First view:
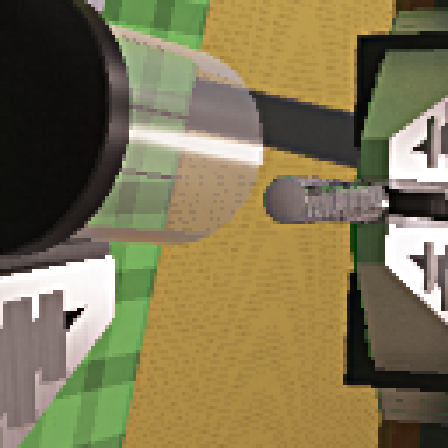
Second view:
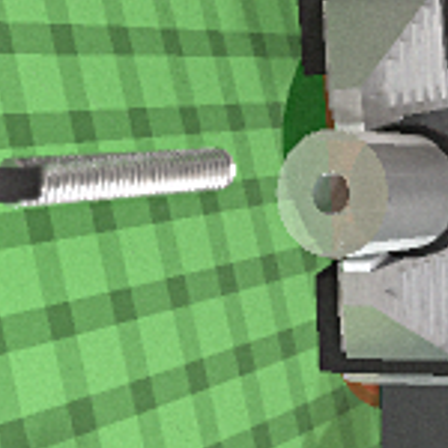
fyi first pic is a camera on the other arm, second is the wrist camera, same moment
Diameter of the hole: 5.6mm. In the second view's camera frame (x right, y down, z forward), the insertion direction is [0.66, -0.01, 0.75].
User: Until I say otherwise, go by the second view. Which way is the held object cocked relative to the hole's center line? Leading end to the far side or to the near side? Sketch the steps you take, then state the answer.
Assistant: Leading end at (219, 168)
30 mm back along its center line: (16, 182)
If it were straight, that would be at (35, 168)
The difference has a component of 20.5 px to the far side
At about 7.47 px/mm, that's 20.5 / 7.47 = 2.7 mm
Its tail end leans asin(2.7 / 30) = 5° that way, so its leading end points to the near side
Final answer: Near side

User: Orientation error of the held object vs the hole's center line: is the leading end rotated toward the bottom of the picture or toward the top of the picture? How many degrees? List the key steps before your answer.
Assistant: Leading end at (219, 168)
30 mm back along its center line: (16, 182)
If it were straight, that would be at (35, 168)
The difference has a component of 13.4 px toward the bottom of the picture
At about 10.52 px/mm, that's 13.4 / 10.52 = 1.3 mm
Its tail end leans asin(1.3 / 30) = 2° that way, so its leading end points toward the top of the picture
Final answer: Up, 2 degrees

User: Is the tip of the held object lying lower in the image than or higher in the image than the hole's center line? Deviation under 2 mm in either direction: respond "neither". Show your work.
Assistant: Leading end at (219, 168), hole at (330, 193)
Gap along the axis ≈ 24.1 mm
Pushed straight in, it lands at (325, 169)
Its miss has a component of 24.7 px toward the top of the picture
Scale that way ≈ 7.65 px/mm
Offset = 24.7 / 7.65 = 3.2 mm
Final answer: Higher
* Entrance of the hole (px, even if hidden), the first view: (173, 146)
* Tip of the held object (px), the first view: (283, 199)
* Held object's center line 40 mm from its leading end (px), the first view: (390, 202)
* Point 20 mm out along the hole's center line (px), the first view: (274, 164)
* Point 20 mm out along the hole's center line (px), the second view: (246, 196)
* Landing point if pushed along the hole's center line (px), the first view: (163, 183)
